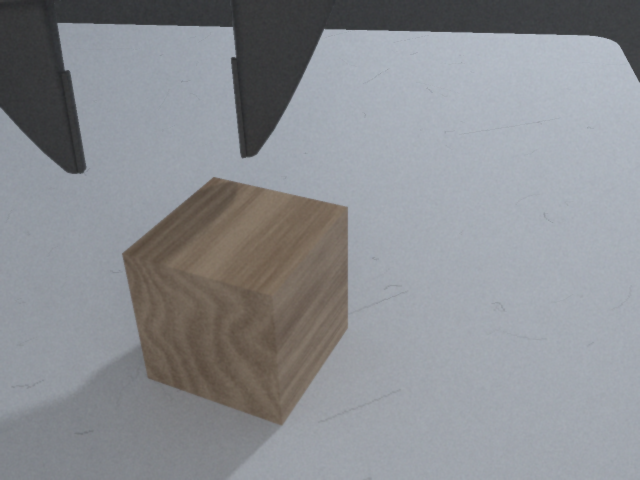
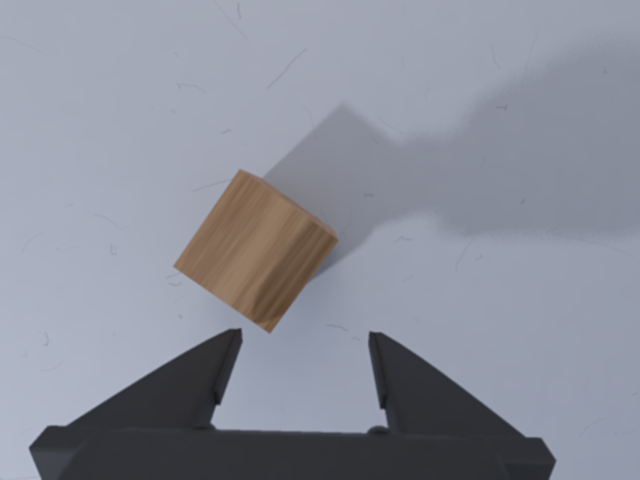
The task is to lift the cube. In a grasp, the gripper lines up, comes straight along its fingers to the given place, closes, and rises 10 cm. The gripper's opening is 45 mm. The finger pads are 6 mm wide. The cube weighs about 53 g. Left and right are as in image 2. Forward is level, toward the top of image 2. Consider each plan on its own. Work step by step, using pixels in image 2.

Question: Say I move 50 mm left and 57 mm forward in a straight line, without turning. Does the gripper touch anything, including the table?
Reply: Path of the gripper's tip: [305, 336] to [156, 173]
Height above the table: 52 mm to 52 mm
Nothing is in the way.
Answer: No.

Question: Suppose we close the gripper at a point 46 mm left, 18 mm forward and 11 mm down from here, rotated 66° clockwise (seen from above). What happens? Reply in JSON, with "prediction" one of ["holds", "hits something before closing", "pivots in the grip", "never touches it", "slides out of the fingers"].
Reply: Open fingertips: [161, 224] and [211, 330]
Their height above the table: 40 mm
Way in: clear.
The fingers overlap it by 4 mm from their tips.
They meet a corner or a slope.
That's too steep for friction to hold.
Answer: {"prediction": "slides out of the fingers"}

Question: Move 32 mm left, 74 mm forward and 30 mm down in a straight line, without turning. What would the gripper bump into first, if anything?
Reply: Path of the gripper's tip: [305, 336] to [232, 140]
Height above the table: 52 mm to 21 mm
After 19 mm, a finger hits the cube at [224, 291].
Answer: The cube

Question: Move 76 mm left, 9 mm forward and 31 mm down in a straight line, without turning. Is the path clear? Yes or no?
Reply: Path of the gripper's tip: [305, 336] to [138, 290]
Height above the table: 52 mm to 21 mm
After 34 mm, a finger hits the cube at [285, 310].
Answer: No
